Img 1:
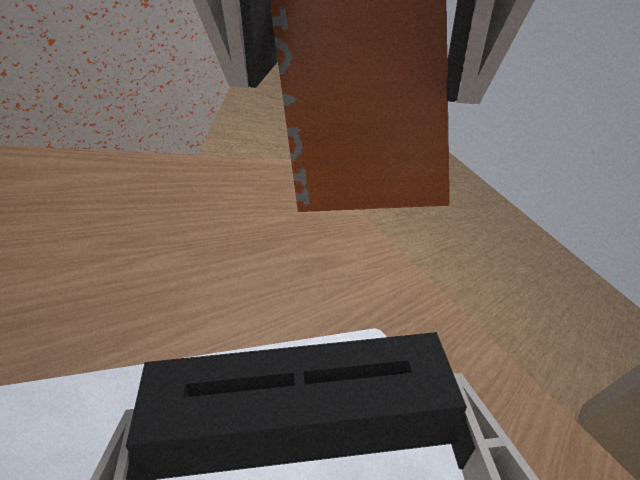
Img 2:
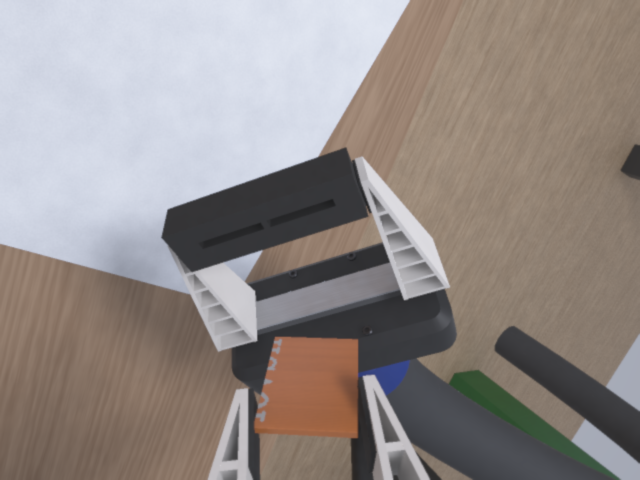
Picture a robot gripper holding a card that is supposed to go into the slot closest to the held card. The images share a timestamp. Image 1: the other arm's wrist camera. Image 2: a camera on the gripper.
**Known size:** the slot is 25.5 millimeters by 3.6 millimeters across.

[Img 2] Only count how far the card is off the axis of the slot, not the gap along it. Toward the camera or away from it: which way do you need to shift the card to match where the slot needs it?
Toward

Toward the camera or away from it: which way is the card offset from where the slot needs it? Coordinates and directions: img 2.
Away

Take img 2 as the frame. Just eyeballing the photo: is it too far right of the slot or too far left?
It's too far right.

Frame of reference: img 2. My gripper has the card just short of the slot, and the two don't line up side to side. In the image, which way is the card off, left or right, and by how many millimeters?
Right, 1.2 mm

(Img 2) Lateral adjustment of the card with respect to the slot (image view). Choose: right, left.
Left

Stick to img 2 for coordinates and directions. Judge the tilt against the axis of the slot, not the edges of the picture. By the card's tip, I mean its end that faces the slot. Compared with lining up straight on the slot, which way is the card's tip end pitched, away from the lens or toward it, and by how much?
Away from the lens, 17°

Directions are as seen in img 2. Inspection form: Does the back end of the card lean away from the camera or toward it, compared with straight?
The back end leans 17° toward the camera.

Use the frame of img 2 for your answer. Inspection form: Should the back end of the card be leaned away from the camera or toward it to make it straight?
The back end should be leaned 17° away from the camera.

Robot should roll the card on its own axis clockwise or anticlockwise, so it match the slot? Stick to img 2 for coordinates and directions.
anticlockwise

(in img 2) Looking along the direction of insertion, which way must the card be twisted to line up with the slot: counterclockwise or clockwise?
counterclockwise

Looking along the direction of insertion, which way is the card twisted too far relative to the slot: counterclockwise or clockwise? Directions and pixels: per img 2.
clockwise

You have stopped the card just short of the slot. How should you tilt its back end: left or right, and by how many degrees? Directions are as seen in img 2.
Right, 8°

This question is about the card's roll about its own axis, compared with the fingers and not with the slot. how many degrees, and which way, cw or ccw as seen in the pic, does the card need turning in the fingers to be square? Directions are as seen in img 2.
2° ccw
